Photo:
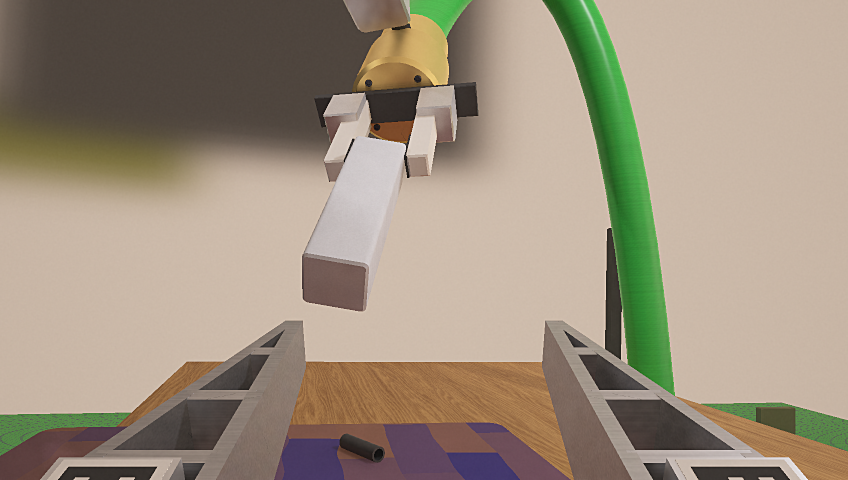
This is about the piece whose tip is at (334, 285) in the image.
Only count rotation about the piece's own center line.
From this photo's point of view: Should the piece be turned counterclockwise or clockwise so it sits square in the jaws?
Counterclockwise
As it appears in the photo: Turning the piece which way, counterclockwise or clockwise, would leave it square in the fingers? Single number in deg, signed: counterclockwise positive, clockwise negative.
14
